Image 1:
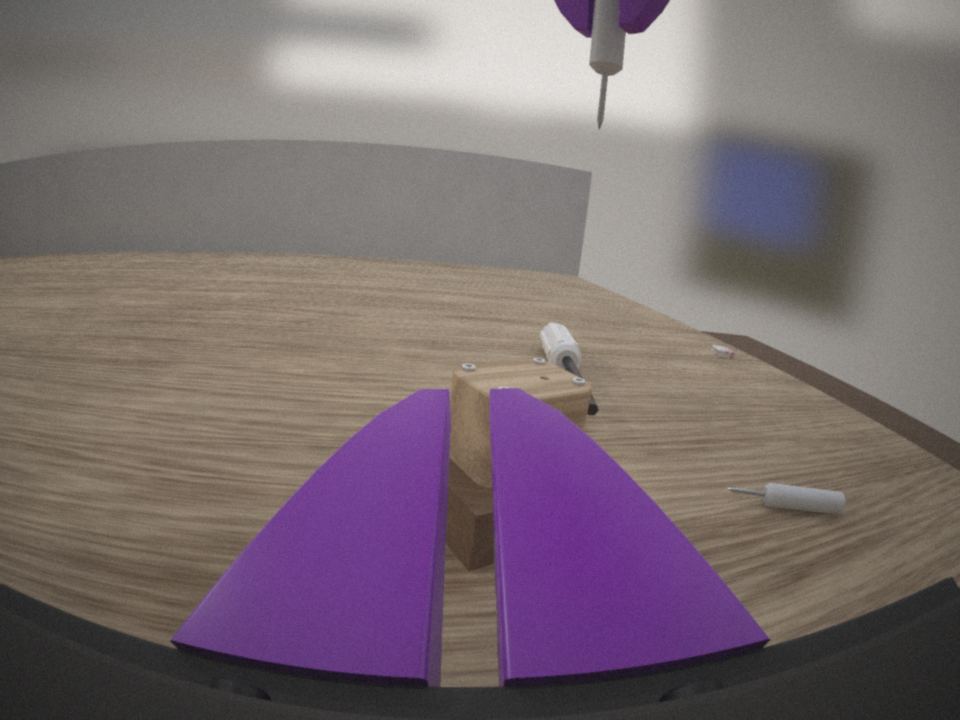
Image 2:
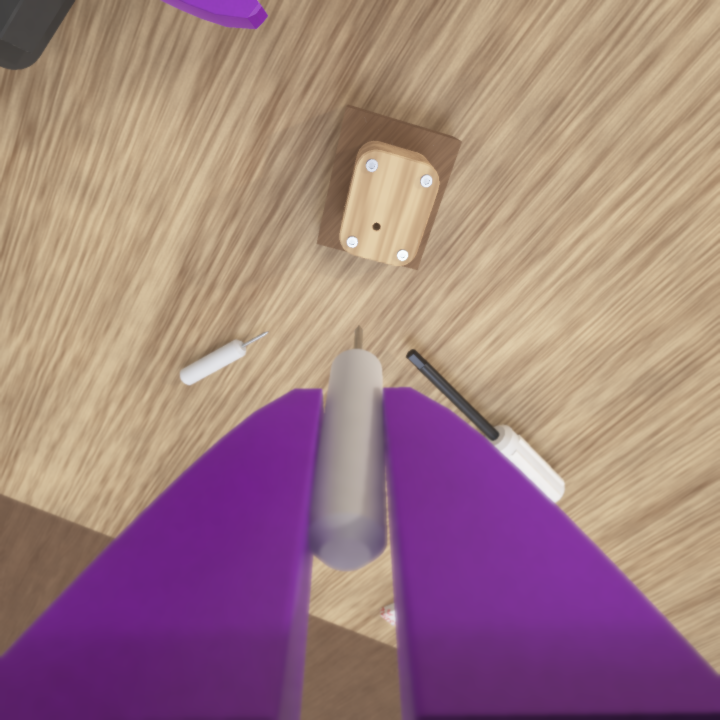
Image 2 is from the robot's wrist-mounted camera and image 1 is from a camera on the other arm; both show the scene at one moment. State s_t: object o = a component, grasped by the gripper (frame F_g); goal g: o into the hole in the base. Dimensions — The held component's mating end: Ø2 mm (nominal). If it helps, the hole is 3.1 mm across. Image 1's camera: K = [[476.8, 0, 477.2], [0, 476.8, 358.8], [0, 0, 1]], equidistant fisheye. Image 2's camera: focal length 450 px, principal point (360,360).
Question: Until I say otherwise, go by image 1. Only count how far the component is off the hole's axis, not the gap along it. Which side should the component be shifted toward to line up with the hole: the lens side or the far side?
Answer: the far side
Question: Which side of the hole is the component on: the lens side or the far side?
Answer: the lens side
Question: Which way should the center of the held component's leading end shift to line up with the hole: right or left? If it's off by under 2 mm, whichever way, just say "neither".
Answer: left
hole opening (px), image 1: (544,377)
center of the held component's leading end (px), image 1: (599,129)
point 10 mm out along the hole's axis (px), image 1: (549,347)
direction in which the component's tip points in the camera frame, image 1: [-0.11, 0.94, 0.32]
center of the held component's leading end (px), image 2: (359,325)
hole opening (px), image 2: (376,226)
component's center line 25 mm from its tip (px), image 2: (355,384)
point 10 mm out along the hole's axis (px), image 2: (376,234)
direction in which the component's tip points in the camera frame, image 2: [0.03, -0.51, 0.86]
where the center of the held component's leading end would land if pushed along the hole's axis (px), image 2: (361,232)
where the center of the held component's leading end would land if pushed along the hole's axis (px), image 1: (563,382)
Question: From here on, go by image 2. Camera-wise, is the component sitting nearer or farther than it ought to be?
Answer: farther
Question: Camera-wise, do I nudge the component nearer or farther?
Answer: nearer
